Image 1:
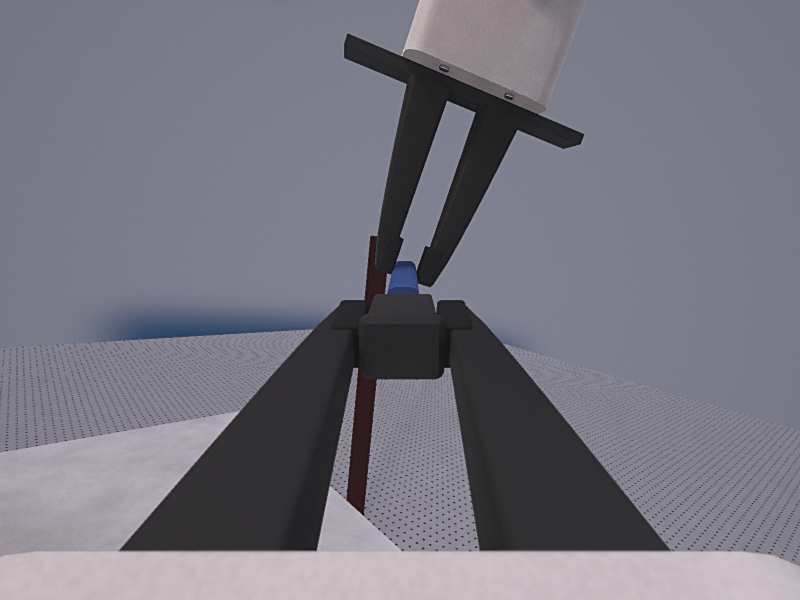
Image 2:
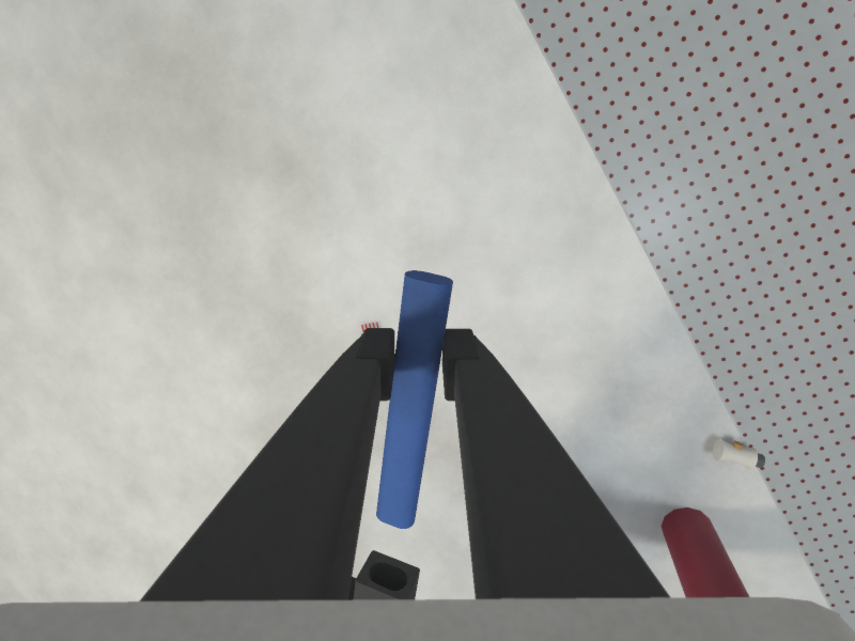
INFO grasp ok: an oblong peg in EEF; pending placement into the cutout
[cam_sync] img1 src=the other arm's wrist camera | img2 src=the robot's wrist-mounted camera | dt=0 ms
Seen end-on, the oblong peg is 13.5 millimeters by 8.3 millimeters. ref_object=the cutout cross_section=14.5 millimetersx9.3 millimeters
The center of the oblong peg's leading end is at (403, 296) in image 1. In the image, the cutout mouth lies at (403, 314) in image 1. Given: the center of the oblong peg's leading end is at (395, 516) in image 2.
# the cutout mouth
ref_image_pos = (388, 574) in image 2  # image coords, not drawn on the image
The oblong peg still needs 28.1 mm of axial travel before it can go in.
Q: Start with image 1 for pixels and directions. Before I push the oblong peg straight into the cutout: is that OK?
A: Yes. It's lined up and straight, so guide it straight in.
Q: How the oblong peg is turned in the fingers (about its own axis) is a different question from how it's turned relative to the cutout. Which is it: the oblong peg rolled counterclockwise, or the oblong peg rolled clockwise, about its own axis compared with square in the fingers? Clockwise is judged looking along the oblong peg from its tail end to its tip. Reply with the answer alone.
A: clockwise
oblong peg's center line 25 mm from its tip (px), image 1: (403, 286)
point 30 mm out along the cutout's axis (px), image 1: (403, 296)
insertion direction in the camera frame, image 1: [0.00, 0.20, -0.98]
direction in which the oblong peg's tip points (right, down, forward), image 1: [0.00, 0.20, -0.98]
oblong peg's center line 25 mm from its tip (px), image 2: (403, 457)
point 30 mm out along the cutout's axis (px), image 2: (397, 511)
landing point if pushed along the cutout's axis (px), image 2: (387, 575)
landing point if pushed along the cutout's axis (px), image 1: (402, 313)
